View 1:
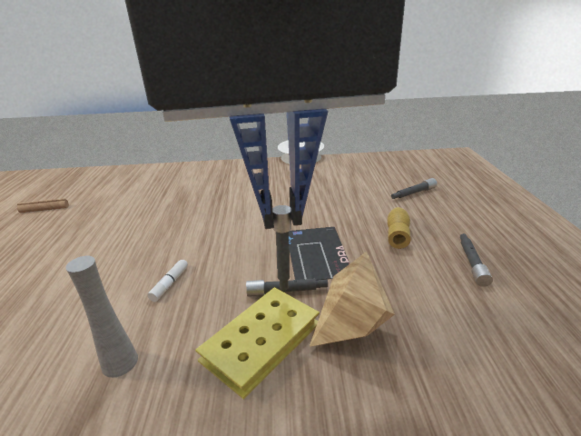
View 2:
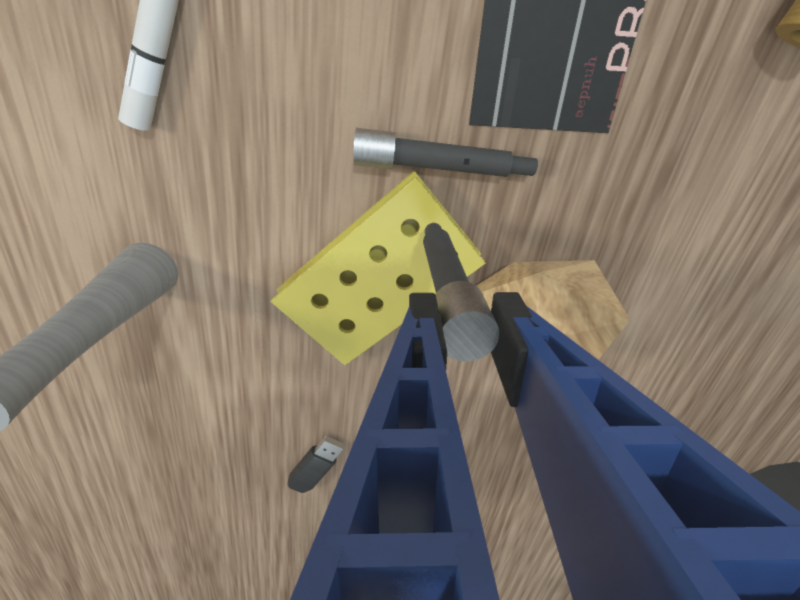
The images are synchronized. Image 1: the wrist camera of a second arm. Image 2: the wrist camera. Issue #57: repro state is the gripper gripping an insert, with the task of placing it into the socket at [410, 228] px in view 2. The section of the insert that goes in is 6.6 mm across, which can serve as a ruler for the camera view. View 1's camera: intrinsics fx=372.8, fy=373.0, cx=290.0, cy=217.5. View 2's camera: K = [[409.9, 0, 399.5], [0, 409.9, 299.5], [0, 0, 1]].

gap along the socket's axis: 12.1 mm
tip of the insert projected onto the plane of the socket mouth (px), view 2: (430, 220)
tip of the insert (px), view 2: (433, 230)
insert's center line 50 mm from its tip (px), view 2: (455, 296)
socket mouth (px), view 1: (275, 303)
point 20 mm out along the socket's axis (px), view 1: (273, 283)
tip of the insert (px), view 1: (283, 287)
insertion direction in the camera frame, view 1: [0.04, 0.86, 0.50]
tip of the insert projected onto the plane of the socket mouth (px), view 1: (284, 299)
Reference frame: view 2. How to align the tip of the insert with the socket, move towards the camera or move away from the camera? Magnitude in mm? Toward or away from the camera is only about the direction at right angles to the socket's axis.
away, 1.4 mm
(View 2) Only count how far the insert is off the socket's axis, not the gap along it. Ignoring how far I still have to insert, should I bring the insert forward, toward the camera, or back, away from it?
I should bring it back.
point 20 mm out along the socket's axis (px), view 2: (412, 247)
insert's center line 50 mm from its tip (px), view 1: (282, 233)
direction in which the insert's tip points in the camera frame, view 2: [-0.04, -0.49, 0.87]
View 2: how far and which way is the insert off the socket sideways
8.3 mm right
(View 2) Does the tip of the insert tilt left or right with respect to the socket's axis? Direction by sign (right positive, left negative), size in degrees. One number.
-1
